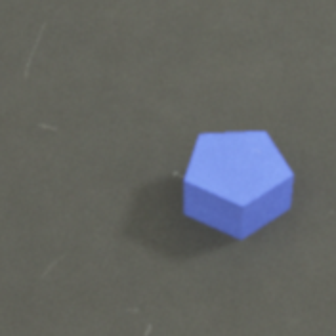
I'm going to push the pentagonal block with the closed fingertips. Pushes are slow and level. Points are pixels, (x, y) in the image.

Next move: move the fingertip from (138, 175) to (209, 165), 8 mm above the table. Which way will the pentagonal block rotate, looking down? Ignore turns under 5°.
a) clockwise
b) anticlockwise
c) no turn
a

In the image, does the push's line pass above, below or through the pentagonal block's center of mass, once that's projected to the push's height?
Above it

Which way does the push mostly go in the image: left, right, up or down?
right
